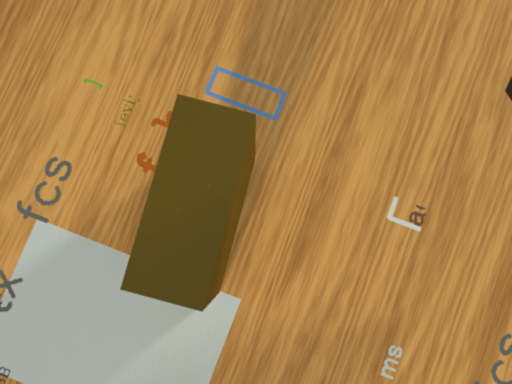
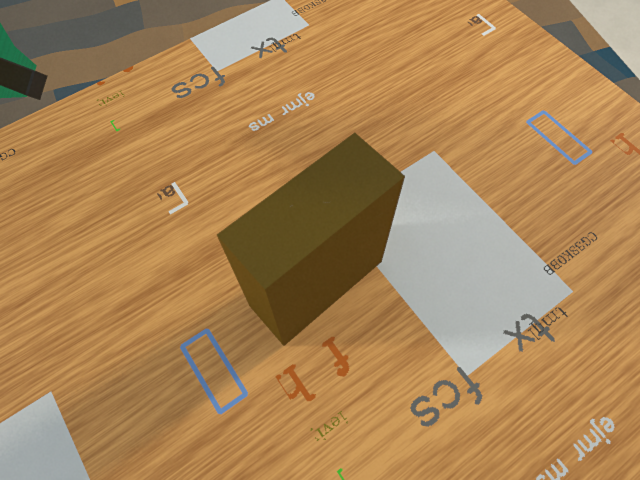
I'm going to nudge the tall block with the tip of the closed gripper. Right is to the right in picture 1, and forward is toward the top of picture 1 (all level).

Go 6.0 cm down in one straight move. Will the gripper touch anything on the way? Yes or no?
Yes
